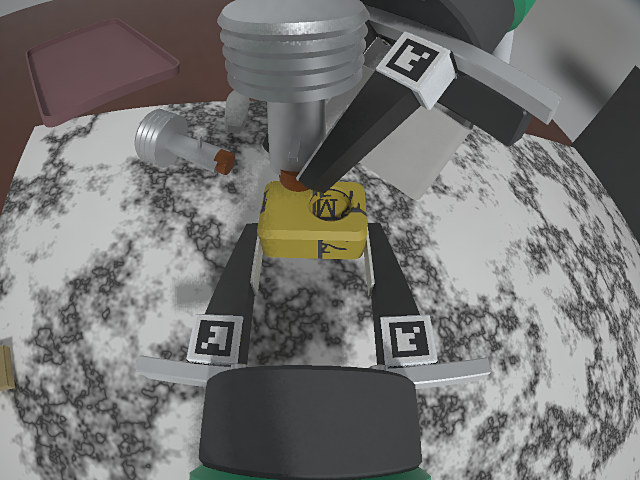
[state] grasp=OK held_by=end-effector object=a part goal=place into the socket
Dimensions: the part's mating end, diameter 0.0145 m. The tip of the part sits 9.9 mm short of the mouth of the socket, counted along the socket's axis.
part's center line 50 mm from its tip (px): (294, 51)
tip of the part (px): (298, 177)
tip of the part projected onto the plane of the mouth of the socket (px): (300, 195)
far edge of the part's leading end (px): (299, 164)
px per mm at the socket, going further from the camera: 2.0
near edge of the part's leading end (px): (298, 191)
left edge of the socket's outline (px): (309, 203)
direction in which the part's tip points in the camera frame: [-0.02, 0.52, 0.86]
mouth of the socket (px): (330, 202)
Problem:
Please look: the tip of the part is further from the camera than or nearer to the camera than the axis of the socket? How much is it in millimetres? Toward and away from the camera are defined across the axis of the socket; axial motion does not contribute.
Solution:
further, 4.2 mm
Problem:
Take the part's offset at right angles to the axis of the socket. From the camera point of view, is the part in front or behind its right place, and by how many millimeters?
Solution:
Behind, 4.2 mm
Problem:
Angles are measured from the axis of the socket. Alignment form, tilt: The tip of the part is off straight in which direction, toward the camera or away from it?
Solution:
The tip is off straight by 2.1° away from the camera.
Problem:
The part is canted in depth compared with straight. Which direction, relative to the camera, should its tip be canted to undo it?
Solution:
Toward the camera
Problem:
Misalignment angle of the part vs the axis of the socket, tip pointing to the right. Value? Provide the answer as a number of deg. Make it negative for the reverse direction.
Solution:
-1.4
